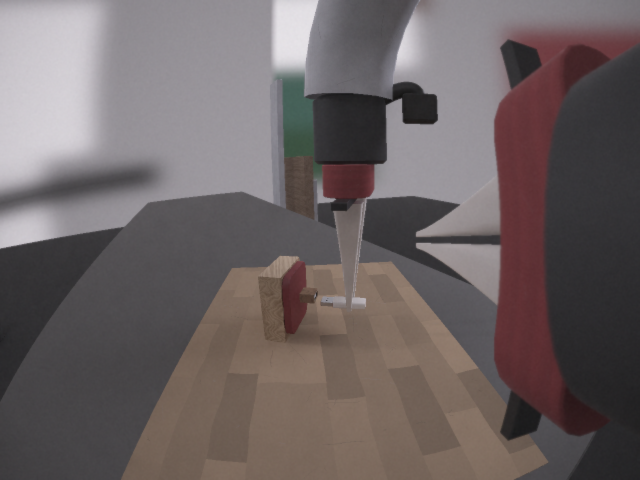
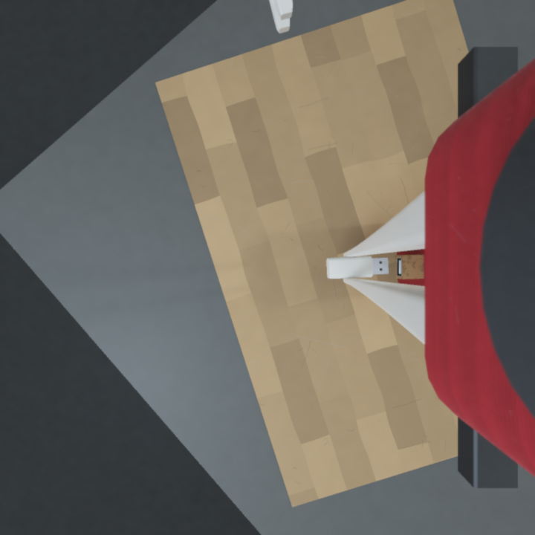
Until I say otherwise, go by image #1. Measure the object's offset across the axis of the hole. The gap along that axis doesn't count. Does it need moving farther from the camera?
No.
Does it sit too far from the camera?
Yes.
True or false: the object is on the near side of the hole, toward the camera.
False
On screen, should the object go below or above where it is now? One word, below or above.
above
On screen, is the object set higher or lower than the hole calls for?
lower
